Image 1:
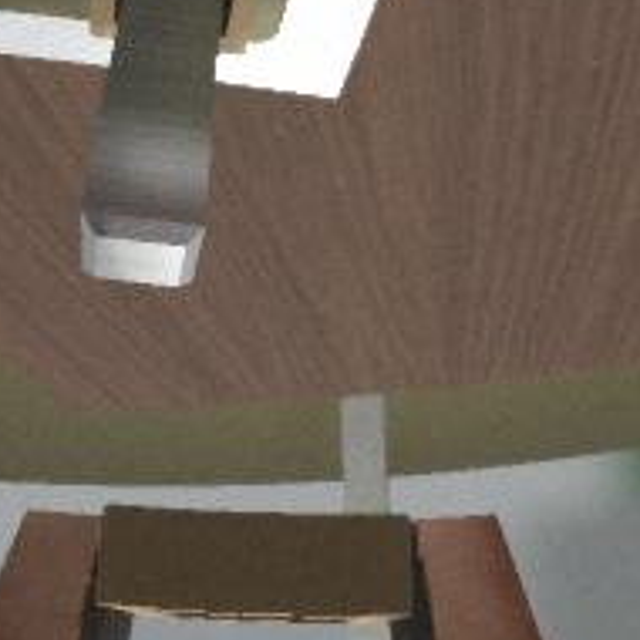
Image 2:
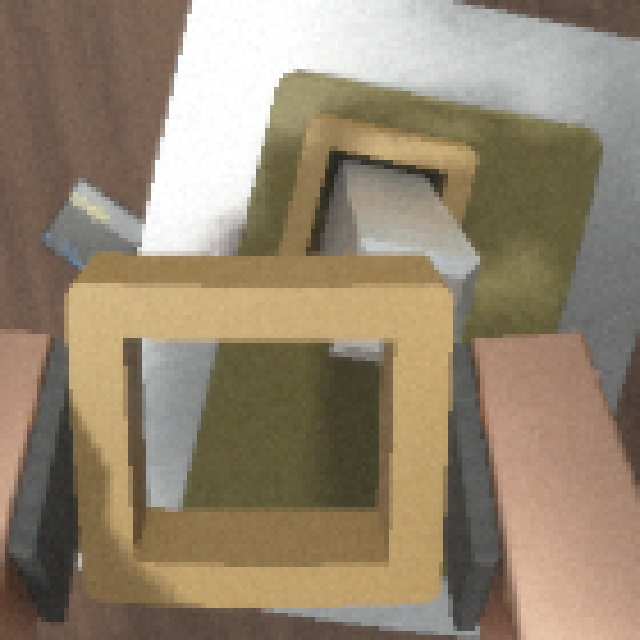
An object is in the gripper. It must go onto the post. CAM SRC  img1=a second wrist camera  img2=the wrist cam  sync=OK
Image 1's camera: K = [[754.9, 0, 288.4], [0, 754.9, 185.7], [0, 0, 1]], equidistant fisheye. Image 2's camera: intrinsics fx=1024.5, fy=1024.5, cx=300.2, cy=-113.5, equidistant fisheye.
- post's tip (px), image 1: (138, 262)
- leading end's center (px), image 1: (260, 533)
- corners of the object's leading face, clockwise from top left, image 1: (100, 502), (412, 512), (378, 550), (152, 543)
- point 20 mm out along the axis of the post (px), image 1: (122, 417)
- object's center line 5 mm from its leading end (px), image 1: (259, 578)
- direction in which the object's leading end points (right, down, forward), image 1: [0.02, -0.82, 0.57]
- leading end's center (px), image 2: (261, 411)
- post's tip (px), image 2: (408, 313)
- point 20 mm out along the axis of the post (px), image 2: (429, 374)
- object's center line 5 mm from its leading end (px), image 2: (260, 435)
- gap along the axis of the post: 33 mm
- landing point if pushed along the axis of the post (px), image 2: (272, 301)
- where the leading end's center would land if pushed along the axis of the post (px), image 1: (264, 270)
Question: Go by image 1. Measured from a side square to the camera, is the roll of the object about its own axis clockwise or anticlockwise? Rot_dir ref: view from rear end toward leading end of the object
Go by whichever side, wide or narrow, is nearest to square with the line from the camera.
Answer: anticlockwise
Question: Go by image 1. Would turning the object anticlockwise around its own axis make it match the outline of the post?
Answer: no
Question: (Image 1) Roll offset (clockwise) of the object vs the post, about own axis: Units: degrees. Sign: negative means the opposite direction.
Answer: -12
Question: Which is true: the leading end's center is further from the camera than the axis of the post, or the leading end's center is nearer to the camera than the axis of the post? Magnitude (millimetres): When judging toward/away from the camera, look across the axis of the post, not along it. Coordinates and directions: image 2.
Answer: nearer, 4 mm
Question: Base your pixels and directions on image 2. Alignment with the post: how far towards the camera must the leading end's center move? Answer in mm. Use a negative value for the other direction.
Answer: -4
